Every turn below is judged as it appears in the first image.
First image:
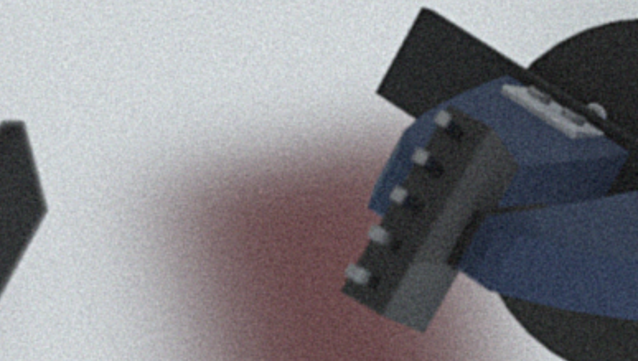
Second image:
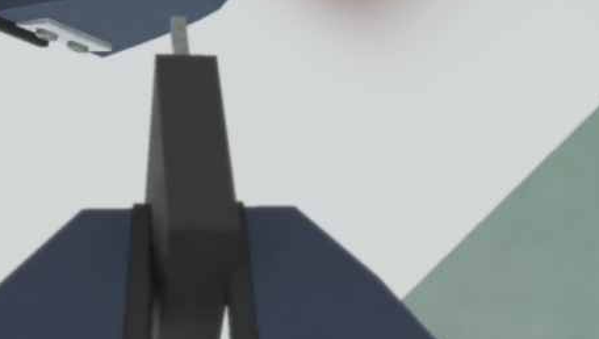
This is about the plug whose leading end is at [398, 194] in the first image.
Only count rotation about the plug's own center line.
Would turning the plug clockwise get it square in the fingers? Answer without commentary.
yes
